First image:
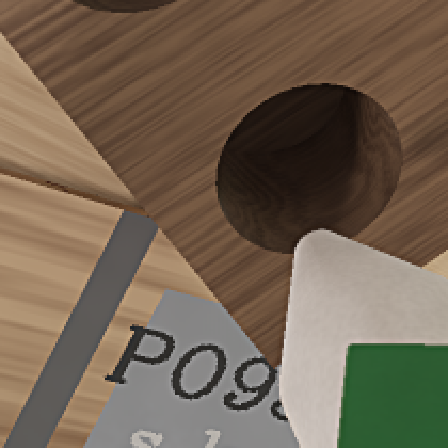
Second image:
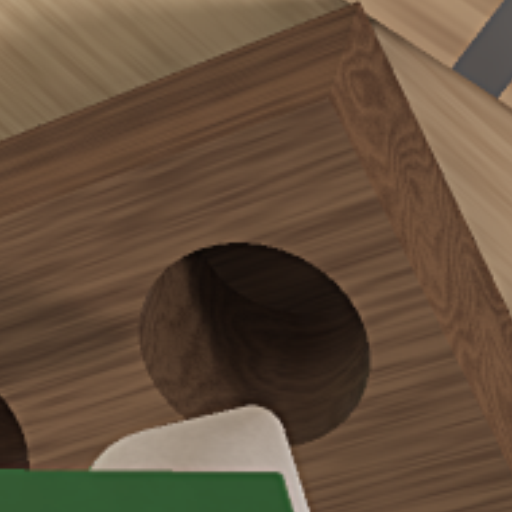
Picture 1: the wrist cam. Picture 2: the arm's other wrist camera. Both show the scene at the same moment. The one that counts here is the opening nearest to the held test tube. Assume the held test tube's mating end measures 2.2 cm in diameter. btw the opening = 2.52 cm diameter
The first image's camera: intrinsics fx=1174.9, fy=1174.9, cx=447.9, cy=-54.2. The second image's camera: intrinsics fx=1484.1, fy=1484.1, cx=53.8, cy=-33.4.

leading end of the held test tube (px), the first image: x=316, y=249
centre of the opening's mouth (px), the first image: x=311, y=170
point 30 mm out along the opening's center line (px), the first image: x=373, y=301
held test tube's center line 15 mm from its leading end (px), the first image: x=362, y=328
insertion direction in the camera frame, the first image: [-0.33, -0.31, 0.89]
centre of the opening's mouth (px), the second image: x=252, y=347
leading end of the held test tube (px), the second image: x=257, y=431
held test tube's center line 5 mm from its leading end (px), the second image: x=243, y=458
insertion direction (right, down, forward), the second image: [0.29, -0.30, 0.91]
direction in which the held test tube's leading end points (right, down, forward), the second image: [0.39, -0.21, 0.90]
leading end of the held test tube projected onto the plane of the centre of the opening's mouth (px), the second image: x=282, y=343
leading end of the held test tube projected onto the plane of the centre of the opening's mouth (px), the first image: x=288, y=182

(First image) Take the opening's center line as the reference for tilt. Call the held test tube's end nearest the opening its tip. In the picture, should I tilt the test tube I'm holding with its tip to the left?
No

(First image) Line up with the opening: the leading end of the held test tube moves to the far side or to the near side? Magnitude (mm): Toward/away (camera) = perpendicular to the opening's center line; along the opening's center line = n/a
near side, 0.1 mm

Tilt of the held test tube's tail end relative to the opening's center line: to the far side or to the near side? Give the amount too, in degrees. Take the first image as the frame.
far side, 6°

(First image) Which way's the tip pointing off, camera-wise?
Toward the camera.

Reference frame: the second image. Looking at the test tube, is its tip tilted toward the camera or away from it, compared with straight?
away
